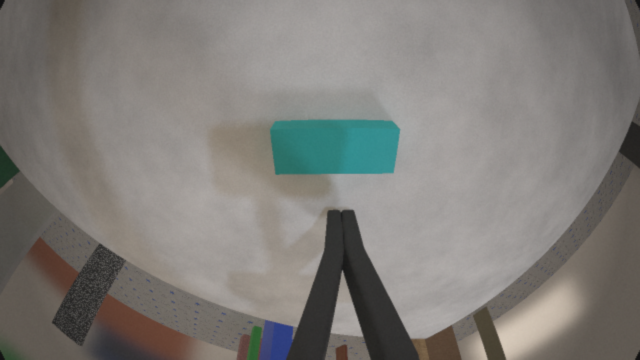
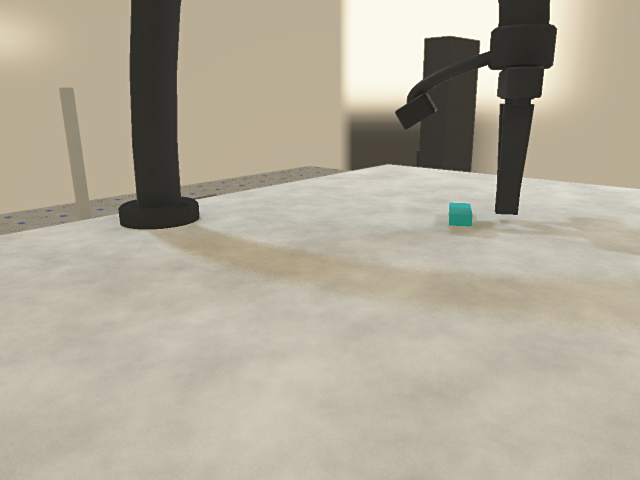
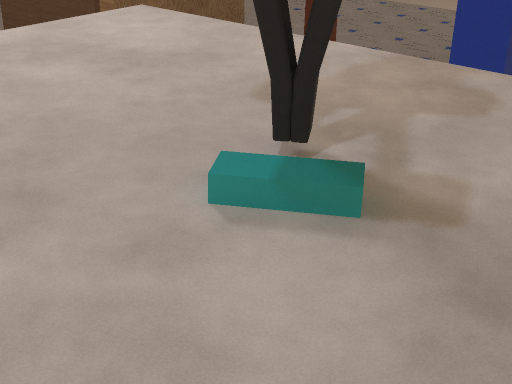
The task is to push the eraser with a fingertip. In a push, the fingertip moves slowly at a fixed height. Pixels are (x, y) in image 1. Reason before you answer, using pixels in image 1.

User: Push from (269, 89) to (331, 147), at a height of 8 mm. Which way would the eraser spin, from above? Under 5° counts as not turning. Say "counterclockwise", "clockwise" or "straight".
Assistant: Center of mass: (335, 146)
Looking along the push, its line passes 1 mm right of the center of mass.
The fingertip meets that side 43° from head-on, so it slides along it, and the force ends up right of the center of mass.
That turns it counterclockwise.
Answer: counterclockwise
